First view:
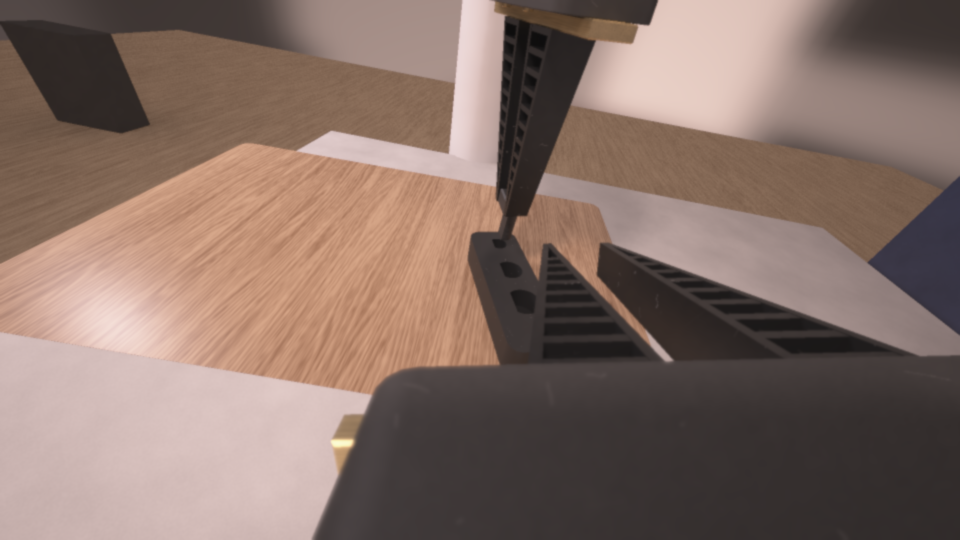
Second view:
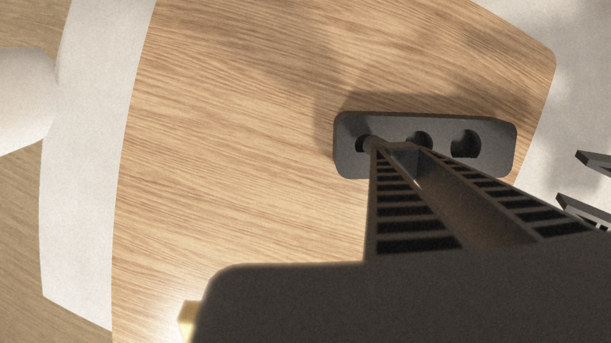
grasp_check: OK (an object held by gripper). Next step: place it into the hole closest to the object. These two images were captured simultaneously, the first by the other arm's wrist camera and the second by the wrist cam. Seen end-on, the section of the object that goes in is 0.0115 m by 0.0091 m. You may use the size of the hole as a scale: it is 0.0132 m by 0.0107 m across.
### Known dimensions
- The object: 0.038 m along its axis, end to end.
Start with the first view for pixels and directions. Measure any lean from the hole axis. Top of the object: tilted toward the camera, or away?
Toward

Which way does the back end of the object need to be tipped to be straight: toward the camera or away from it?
The back end needs to be tipped away from the camera.

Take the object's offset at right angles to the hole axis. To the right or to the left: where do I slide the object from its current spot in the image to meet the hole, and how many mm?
To the left, 2.6 mm

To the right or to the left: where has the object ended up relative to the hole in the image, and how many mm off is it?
To the right, 2.6 mm
